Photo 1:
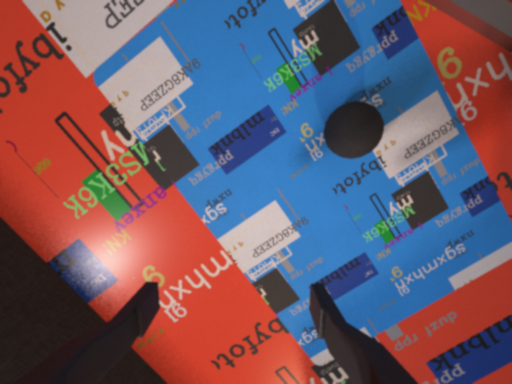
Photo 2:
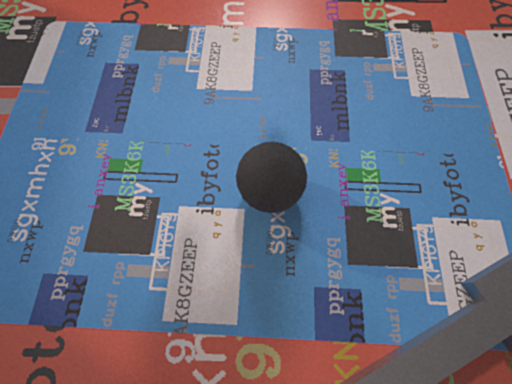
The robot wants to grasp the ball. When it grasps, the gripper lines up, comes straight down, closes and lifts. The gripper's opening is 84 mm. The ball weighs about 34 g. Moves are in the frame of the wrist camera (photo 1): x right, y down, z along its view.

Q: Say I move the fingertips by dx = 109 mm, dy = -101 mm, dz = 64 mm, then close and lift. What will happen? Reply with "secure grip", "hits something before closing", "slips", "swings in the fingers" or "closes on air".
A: secure grip

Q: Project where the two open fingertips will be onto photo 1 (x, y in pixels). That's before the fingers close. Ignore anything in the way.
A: (321, 140) and (420, 141)

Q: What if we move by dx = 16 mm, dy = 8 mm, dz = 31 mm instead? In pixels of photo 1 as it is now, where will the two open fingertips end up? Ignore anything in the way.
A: (202, 285) and (322, 287)

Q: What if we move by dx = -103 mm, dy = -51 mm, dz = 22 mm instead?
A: (17, 202) and (145, 203)

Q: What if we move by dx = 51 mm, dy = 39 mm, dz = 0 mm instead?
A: (250, 364) and (399, 365)
